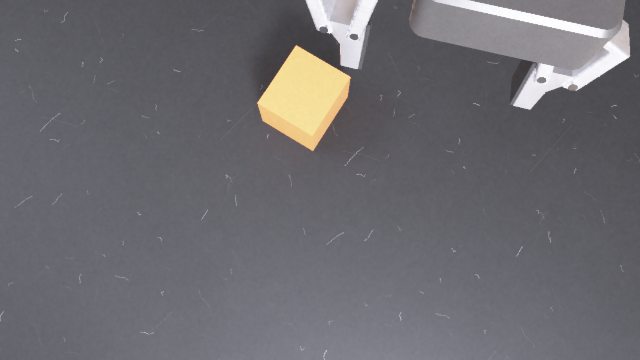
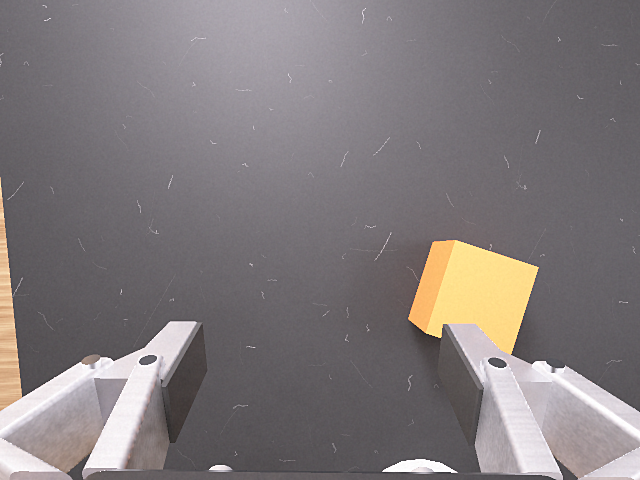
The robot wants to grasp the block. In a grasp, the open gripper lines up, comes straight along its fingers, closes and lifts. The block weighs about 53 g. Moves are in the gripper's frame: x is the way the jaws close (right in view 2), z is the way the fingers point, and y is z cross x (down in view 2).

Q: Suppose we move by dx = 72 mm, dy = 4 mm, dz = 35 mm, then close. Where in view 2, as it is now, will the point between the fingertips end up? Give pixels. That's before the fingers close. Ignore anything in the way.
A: (494, 310)

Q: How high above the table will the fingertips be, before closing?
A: 43 mm

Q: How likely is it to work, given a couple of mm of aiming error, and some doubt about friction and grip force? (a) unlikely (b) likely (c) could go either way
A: a
